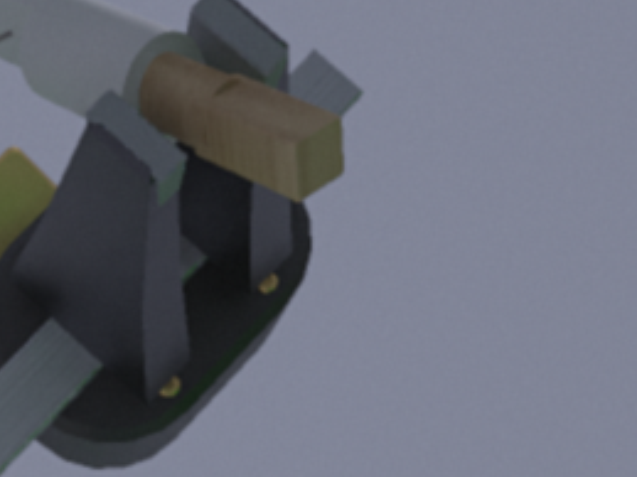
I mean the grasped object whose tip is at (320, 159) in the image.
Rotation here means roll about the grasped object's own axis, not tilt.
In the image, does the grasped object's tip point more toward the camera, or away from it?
toward

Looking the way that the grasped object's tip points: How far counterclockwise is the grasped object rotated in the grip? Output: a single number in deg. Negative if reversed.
19
